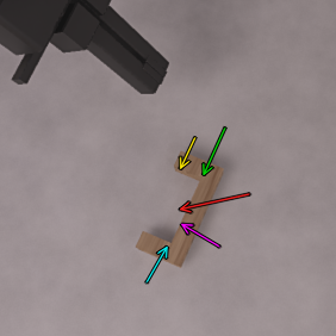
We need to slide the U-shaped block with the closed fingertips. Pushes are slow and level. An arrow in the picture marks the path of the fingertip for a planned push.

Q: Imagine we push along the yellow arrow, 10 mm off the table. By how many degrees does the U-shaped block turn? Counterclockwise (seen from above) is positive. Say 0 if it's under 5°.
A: 10
